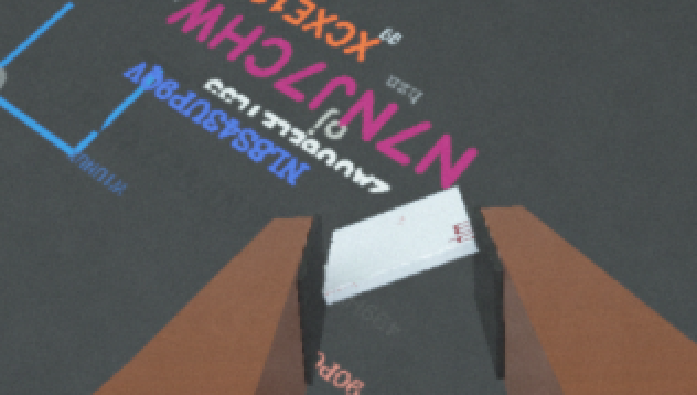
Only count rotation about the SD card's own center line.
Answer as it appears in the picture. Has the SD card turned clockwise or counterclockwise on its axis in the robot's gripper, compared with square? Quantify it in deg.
Counterclockwise, 18°
